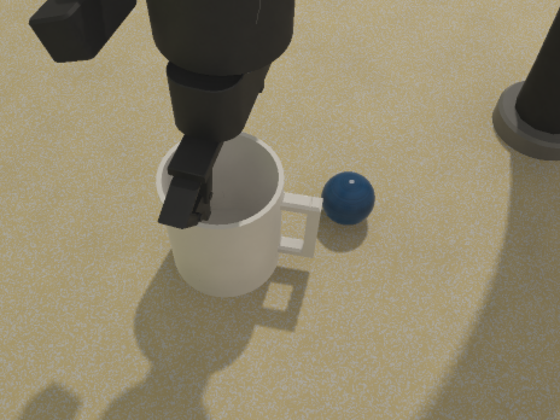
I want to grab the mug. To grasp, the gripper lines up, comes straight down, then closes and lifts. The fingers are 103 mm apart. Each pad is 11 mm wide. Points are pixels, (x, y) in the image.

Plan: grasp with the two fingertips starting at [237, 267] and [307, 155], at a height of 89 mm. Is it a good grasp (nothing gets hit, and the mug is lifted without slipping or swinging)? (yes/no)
no
